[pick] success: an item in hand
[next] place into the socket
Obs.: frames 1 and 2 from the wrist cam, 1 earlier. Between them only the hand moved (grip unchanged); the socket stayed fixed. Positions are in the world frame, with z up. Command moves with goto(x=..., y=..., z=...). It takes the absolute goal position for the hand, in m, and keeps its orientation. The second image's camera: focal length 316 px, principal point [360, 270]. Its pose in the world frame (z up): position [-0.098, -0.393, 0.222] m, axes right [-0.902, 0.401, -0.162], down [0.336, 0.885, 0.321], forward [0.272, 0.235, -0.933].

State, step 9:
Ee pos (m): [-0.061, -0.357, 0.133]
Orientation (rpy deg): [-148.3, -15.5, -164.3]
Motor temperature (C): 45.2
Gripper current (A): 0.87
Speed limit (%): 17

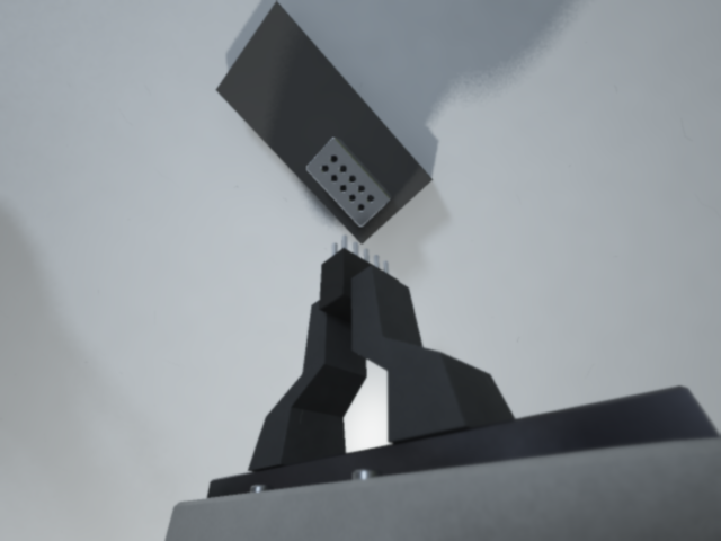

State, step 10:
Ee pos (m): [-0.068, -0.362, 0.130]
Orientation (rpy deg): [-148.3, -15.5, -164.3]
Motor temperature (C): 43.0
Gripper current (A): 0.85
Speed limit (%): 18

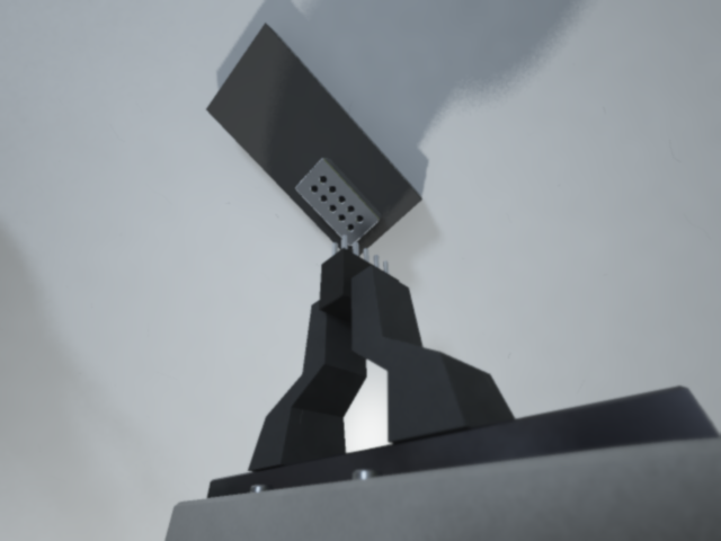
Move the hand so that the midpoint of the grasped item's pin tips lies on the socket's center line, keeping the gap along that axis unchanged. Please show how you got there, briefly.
Now at [-0.068, -0.362, 0.130]
Move by [0.004, -0.019, 0.000]
x: -0.068 + 0.004 = -0.064
y: -0.362 - 0.019 = -0.381
z: 0.130 + 0.000 = 0.130
Answer: goto(x=-0.064, y=-0.381, z=0.130)
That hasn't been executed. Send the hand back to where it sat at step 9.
goto(x=-0.061, y=-0.357, z=0.133)
